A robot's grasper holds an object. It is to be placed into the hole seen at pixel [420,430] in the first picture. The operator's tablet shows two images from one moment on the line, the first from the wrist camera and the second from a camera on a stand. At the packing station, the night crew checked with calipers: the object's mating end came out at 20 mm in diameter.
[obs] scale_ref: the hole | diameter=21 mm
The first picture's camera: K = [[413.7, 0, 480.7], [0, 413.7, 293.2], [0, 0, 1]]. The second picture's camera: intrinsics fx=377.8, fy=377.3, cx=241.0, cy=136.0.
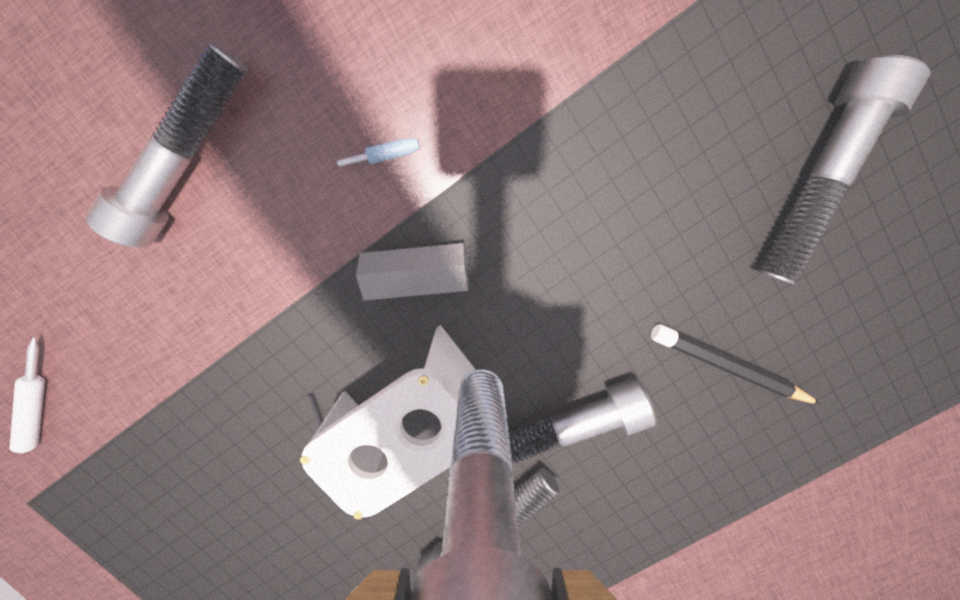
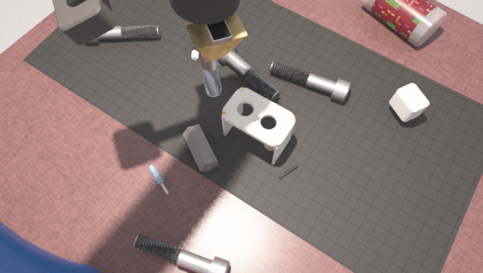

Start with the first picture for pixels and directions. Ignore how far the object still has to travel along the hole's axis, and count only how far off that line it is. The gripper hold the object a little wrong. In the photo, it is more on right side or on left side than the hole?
Right side
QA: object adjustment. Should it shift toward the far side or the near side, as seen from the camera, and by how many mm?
Far side, 34.4 mm
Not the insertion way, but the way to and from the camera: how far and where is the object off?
34.4 mm too close to the camera
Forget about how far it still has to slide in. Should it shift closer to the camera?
No
